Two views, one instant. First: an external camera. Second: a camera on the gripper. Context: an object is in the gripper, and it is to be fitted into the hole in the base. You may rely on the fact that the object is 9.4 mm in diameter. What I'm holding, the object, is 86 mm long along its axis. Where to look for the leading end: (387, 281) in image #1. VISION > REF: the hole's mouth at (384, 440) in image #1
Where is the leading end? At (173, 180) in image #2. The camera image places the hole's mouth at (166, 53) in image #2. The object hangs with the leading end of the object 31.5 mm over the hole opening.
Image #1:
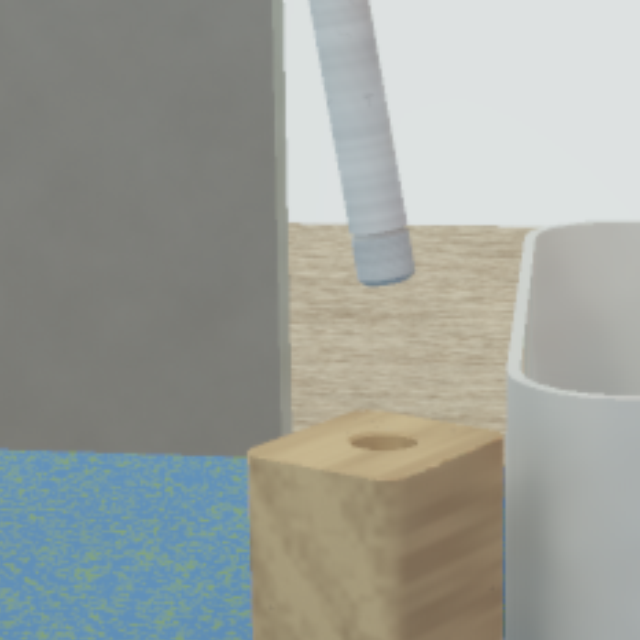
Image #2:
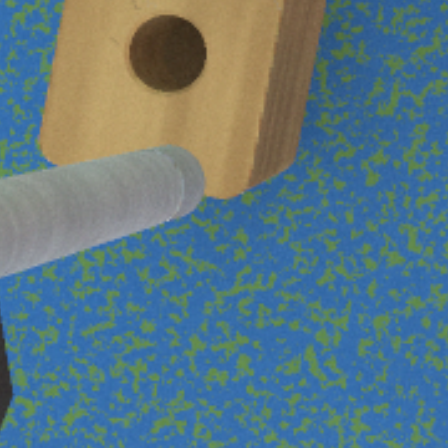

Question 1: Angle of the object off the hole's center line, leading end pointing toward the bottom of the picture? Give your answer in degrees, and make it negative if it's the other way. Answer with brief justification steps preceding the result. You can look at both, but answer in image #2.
Leading end at (173, 180)
30 mm back along its center line: (62, 210)
If it were straight, that would be at (108, 205)
The difference has a component of 5.9 px toward the bottom of the picture
At about 9.38 px/mm, that's 5.9 / 9.38 = 0.6 mm
Its tail end leans asin(0.6 / 30) = 1° that way, so its leading end points toward the top of the picture
So: -1

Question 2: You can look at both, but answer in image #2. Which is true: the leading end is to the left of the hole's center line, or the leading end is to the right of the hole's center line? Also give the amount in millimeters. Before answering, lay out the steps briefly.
Leading end at (173, 180), hole at (166, 53)
Gap along the axis ≈ 31.5 mm
Pushed straight in, it lands at (221, 162)
Its miss has a component of 53.6 px to the right
Scale that way ≈ 6.7 px/mm
Offset = 53.6 / 6.7 = 8.0 mm
So: 8.0 mm right

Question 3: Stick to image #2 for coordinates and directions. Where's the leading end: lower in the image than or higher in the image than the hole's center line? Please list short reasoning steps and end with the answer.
Leading end at (173, 180), hole at (166, 53)
Gap along the axis ≈ 31.5 mm
Pushed straight in, it lands at (221, 162)
Its miss has a component of 109.3 px toward the bottom of the picture
Scale that way ≈ 6.7 px/mm
Offset = 109.3 / 6.7 = 16.3 mm
So: lower

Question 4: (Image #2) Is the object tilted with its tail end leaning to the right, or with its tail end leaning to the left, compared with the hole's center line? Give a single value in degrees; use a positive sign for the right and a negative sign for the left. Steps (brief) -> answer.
Leading end at (173, 180)
30 mm back along its center line: (62, 210)
If it were straight, that would be at (108, 205)
The difference has a component of 47.4 px to the left
At about 9.41 px/mm, that's 47.4 / 9.41 = 5.0 mm
Its tail end leans asin(5.0 / 30) = 10° that way, so its leading end points to the right
So: -10
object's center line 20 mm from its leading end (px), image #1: (366, 158)
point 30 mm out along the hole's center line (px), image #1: (383, 268)
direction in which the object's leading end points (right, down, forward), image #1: [0.18, 0.96, 0.23]
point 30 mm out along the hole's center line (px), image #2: (112, 52)
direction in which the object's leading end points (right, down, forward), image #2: [0.17, -0.06, 0.98]
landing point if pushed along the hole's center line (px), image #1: (389, 469)

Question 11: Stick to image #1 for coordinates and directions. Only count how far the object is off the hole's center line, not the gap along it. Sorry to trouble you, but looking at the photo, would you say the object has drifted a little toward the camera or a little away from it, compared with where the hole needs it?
toward

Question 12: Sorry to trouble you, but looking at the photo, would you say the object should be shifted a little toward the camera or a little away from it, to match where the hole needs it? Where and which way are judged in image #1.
away
